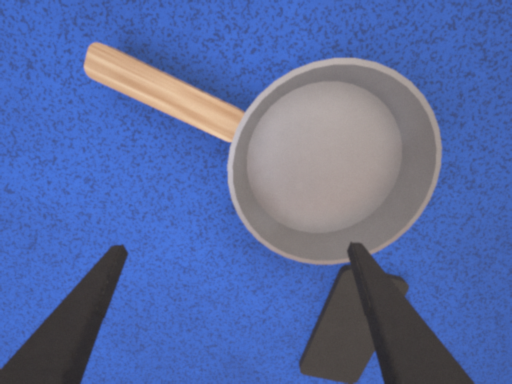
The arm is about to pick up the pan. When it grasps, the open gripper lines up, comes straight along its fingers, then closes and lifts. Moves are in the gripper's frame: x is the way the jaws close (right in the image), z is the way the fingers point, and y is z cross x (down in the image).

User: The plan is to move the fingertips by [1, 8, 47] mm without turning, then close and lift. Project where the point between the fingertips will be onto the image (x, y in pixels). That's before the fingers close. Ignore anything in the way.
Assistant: [242, 191]

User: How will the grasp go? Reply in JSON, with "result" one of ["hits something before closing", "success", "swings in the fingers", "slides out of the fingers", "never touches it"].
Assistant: {"result": "never touches it"}

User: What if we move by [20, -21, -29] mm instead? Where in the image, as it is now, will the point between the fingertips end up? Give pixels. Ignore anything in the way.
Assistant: [284, 281]

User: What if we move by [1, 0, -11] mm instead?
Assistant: [238, 267]
